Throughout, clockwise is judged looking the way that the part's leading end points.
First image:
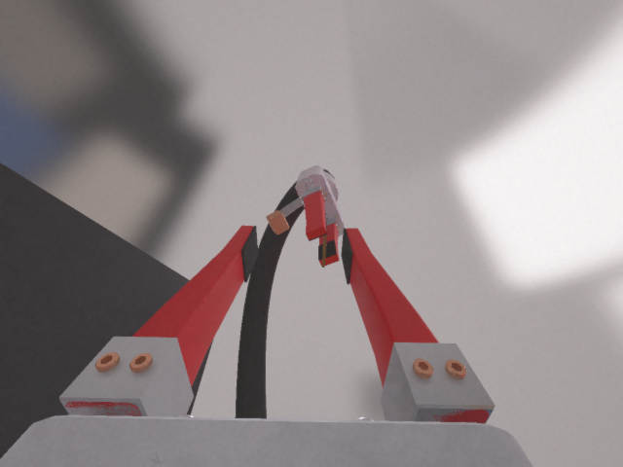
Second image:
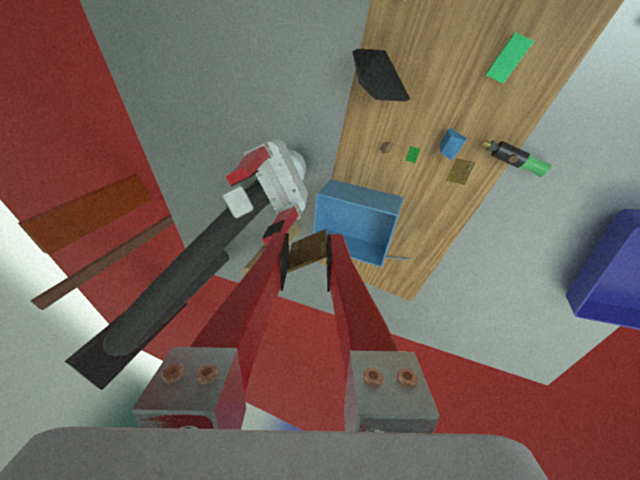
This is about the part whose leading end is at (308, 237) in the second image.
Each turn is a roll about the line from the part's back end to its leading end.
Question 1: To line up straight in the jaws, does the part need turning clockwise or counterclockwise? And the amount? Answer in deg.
Clockwise, 26.5 deg
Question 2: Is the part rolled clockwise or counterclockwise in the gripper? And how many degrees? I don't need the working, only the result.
Counterclockwise, 26.5 deg
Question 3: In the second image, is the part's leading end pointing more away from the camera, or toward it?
Away
